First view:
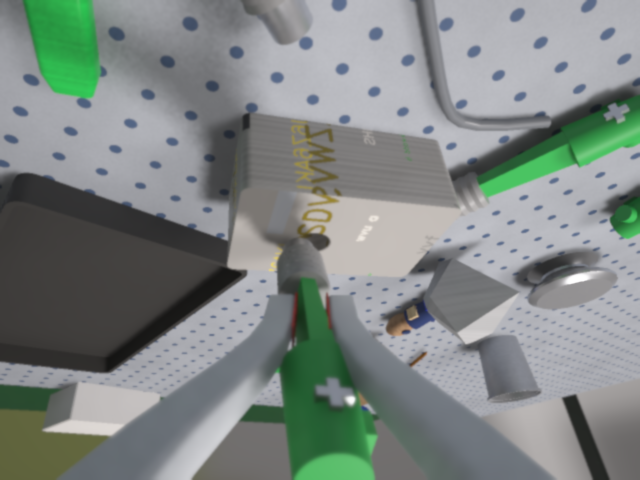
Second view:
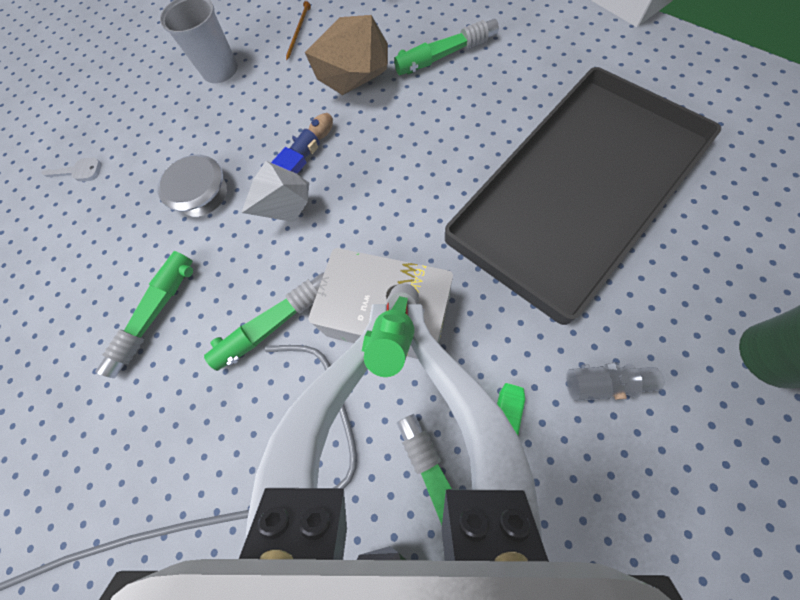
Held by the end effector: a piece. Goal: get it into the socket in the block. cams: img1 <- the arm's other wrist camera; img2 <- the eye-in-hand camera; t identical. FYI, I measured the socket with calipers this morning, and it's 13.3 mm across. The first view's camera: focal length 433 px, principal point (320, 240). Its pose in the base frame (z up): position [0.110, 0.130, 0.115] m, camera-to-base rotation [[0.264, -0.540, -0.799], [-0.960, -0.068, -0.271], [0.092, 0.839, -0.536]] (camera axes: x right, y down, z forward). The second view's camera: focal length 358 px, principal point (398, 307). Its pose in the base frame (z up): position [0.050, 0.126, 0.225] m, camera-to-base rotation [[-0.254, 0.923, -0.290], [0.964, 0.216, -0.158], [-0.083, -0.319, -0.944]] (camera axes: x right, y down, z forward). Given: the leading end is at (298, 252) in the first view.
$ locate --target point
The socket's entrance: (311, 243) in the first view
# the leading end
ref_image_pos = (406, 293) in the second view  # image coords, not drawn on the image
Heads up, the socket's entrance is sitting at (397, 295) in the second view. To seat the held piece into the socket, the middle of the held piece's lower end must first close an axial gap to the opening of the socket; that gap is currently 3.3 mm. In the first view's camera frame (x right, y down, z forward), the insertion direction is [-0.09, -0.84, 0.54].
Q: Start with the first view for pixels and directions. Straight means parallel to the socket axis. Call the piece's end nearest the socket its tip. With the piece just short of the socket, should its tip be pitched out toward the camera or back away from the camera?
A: Out toward the camera
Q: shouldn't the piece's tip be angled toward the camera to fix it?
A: yes
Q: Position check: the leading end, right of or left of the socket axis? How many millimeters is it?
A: Left, 5.1 mm
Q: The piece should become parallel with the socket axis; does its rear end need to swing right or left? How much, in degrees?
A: Left, 2°
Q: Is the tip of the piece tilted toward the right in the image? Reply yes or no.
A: no
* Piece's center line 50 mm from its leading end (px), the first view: (311, 335)
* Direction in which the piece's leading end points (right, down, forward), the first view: [-0.11, -0.39, 0.91]
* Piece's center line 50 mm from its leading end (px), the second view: (397, 319)
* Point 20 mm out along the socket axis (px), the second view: (394, 281)
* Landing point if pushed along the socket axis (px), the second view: (406, 295)
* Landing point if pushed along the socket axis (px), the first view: (297, 244)
